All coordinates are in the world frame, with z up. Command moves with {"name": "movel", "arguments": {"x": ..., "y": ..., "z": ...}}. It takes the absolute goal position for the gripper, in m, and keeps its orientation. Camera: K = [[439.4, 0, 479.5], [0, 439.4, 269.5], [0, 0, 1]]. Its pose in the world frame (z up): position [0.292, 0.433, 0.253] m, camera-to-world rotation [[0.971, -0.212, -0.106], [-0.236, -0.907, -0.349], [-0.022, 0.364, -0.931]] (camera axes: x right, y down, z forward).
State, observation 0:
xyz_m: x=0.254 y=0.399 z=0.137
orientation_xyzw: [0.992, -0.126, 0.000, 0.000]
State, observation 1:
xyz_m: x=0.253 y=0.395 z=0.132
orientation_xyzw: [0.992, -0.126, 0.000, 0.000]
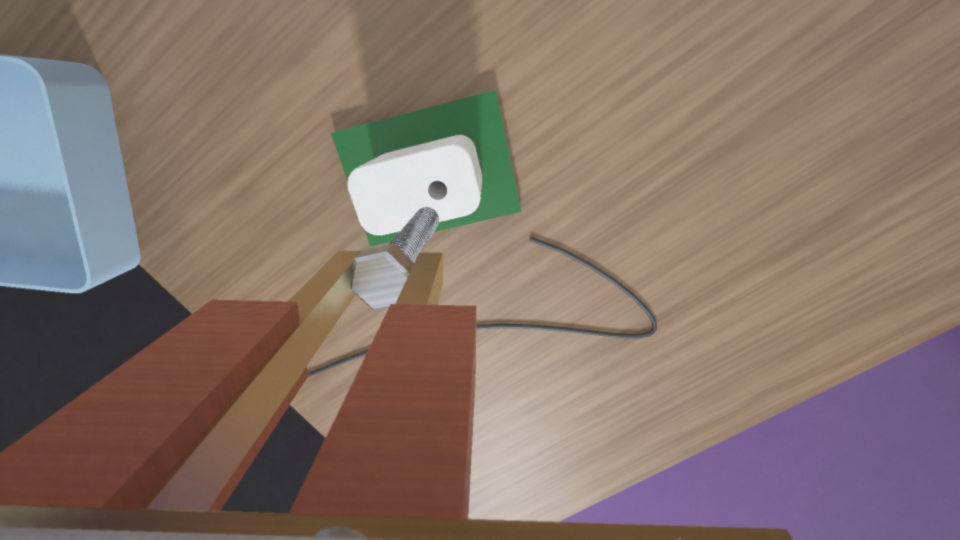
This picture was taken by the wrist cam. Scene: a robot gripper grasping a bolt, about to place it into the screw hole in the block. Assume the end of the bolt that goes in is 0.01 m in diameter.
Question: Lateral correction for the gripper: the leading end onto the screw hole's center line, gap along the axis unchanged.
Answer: {"name": "movel", "arguments": {"x": 0.251, "y": 0.395, "z": 0.132}}
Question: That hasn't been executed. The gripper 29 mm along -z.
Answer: {"name": "movel", "arguments": {"x": 0.253, "y": 0.395, "z": 0.103}}
